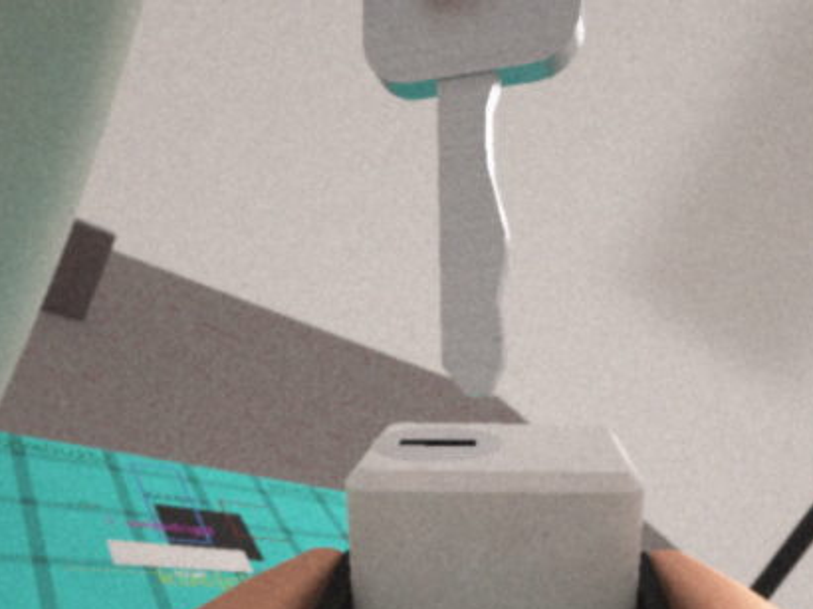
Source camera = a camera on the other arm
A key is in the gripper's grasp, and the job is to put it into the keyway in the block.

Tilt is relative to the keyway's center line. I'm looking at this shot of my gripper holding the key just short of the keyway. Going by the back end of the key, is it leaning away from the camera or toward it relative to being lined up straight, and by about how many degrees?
Away from the camera, 20.4°
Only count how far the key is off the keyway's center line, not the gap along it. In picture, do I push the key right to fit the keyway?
No
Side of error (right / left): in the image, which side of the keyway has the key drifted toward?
Right
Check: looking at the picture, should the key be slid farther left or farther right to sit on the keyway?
Farther left
